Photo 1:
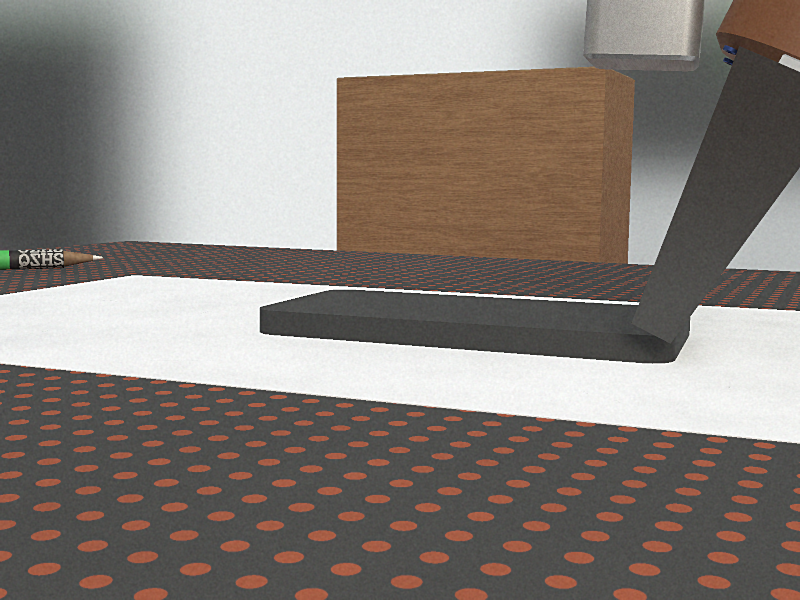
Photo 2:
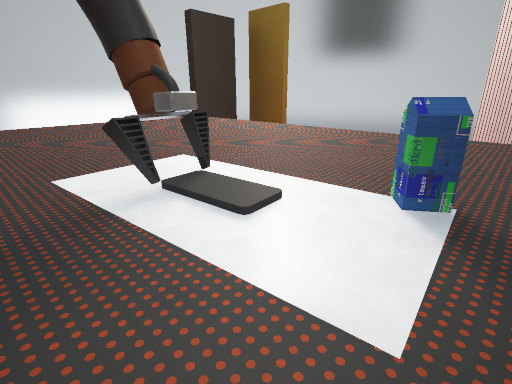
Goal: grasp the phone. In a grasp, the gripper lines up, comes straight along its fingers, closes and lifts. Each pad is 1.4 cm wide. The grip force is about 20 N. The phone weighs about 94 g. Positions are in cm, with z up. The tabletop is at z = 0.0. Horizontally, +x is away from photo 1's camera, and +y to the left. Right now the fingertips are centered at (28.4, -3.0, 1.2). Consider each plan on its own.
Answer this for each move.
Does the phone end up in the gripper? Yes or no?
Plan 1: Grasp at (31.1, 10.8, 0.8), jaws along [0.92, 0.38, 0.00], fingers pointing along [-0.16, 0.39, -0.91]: No
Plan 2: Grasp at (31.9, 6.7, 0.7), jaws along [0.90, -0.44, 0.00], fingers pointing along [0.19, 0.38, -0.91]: Yes
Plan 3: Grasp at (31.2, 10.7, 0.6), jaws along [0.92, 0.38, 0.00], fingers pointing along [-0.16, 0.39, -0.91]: No
